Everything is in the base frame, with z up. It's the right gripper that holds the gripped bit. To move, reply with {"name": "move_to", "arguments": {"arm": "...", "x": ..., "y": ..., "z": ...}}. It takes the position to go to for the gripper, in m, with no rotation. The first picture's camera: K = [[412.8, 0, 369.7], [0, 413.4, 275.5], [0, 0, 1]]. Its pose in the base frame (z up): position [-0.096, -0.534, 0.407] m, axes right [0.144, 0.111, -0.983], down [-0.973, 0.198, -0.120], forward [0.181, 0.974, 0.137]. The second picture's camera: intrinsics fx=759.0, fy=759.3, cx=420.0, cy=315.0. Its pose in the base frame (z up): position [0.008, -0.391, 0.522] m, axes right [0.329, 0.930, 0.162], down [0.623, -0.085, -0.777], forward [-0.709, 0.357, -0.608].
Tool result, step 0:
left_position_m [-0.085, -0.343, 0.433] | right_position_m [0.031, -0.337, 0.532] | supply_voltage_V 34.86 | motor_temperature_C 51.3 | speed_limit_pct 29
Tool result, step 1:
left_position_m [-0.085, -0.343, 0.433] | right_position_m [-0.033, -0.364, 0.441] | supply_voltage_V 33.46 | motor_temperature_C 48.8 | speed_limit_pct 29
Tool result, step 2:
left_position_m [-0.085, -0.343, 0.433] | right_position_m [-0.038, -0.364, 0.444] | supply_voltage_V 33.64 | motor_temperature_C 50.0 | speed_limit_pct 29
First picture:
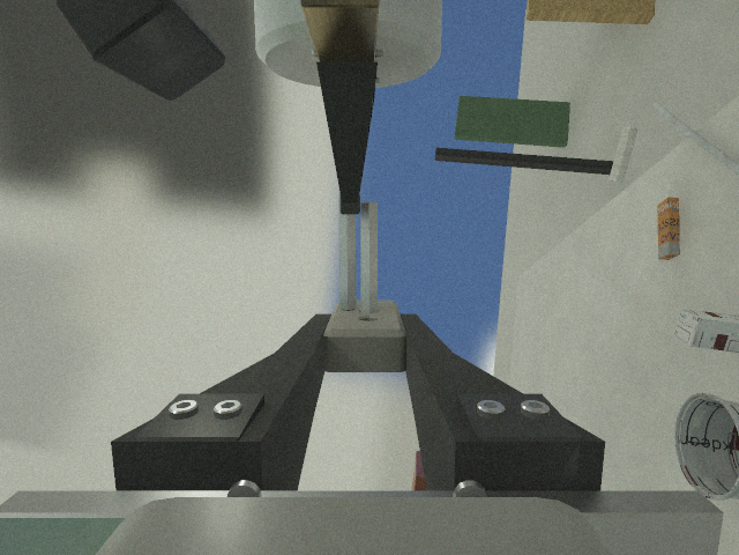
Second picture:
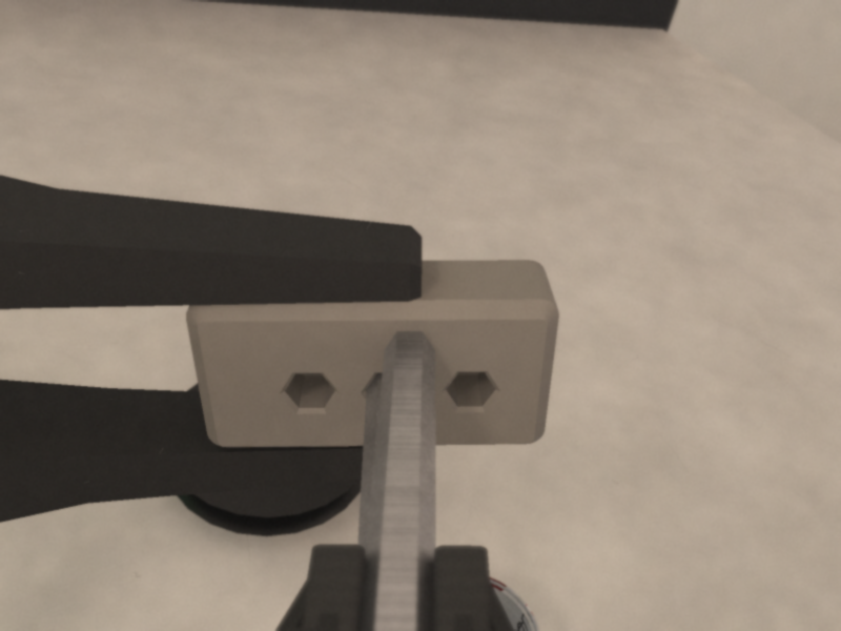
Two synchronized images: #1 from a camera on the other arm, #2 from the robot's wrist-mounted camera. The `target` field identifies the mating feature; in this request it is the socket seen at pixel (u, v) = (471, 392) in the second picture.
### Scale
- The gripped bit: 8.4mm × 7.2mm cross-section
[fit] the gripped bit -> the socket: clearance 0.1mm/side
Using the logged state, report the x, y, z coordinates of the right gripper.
[-0.038, -0.364, 0.444]
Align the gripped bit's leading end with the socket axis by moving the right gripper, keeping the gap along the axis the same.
{"name": "move_to", "arguments": {"arm": "right", "x": -0.033, "y": -0.353, "z": 0.436}}
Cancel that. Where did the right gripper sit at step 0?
[0.031, -0.337, 0.532]
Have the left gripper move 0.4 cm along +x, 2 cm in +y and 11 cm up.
{"name": "move_to", "arguments": {"arm": "left", "x": -0.081, "y": -0.323, "z": 0.543}}
